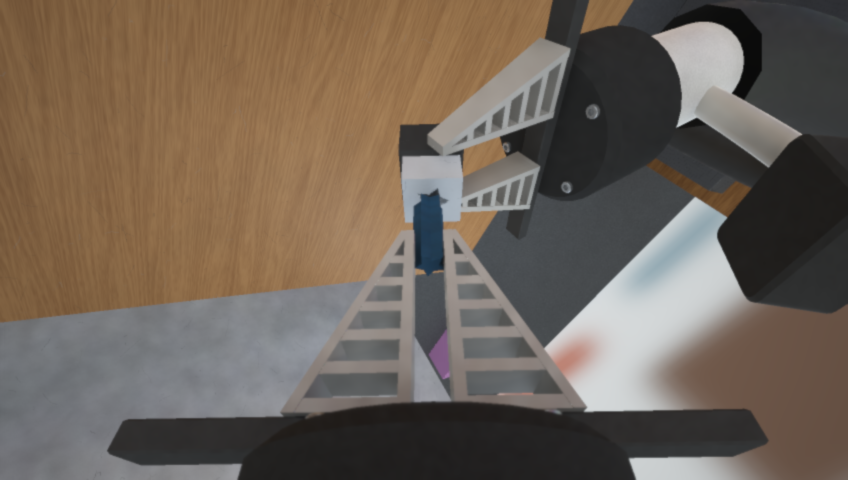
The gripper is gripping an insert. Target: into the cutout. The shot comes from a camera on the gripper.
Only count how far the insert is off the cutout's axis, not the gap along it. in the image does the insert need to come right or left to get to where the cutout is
right

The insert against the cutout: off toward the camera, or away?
toward the camera

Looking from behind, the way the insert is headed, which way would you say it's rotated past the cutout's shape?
Clockwise.

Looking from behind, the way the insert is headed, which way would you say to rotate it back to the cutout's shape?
Counterclockwise.
